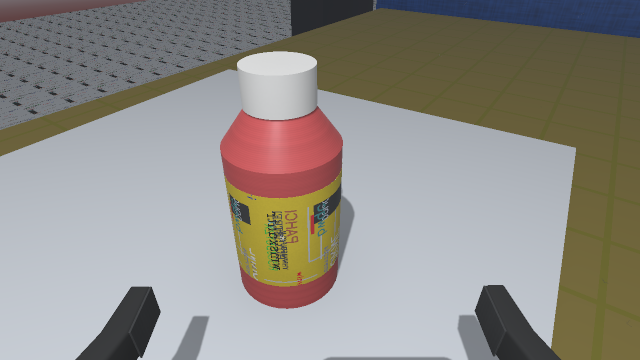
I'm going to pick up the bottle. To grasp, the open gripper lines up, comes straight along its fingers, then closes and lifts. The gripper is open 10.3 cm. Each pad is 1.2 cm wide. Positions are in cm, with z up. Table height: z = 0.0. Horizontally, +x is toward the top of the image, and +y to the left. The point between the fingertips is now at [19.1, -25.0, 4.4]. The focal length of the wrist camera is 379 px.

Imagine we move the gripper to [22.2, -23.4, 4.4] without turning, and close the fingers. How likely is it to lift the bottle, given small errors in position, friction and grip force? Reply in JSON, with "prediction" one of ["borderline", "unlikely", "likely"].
{"prediction": "unlikely"}
